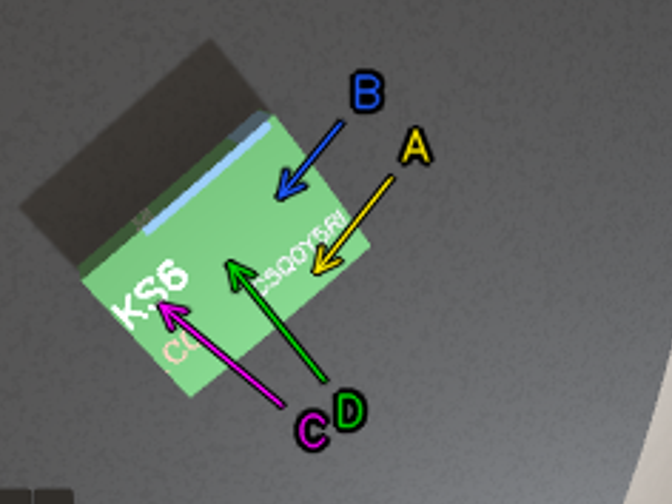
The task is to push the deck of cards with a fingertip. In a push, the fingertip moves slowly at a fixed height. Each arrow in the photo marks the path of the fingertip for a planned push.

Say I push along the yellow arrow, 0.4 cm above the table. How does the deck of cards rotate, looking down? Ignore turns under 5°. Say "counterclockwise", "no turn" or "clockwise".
clockwise
